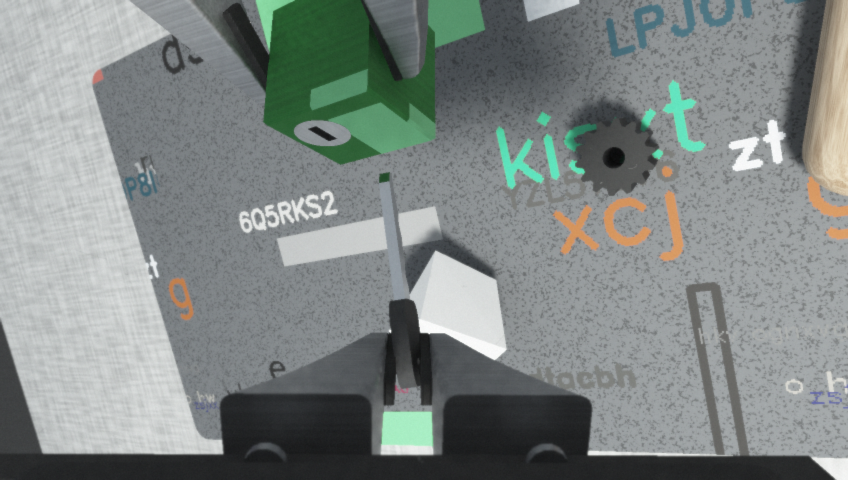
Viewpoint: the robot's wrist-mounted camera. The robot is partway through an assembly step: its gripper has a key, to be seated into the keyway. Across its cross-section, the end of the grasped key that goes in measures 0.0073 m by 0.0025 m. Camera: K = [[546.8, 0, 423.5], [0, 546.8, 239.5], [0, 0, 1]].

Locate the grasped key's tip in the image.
(385, 174)

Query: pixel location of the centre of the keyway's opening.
(322, 133)

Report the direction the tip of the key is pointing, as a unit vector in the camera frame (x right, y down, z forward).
[-0.14, -0.97, 0.18]

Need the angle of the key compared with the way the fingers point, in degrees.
66 degrees

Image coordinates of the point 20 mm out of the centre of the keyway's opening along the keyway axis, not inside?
(318, 213)

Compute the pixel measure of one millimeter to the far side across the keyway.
1.9

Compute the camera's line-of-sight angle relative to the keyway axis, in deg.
64 degrees

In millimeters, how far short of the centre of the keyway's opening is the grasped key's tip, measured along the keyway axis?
9.9 mm

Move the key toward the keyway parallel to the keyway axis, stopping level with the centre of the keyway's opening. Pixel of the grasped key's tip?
(386, 135)

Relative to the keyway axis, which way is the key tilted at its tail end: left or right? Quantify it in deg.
right, 9 degrees

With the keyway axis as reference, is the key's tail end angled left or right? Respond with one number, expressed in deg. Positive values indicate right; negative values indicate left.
+9

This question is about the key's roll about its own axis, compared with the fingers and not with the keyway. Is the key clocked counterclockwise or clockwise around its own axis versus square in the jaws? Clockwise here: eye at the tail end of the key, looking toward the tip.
counterclockwise

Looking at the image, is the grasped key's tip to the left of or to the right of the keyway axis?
right

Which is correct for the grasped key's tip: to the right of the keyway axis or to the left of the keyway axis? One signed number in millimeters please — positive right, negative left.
+15.1

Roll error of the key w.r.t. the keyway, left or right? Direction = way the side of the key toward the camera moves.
right

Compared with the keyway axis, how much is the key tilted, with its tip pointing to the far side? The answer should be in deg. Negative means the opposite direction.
-4

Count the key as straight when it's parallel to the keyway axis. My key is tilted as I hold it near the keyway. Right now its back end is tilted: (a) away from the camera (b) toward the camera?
a
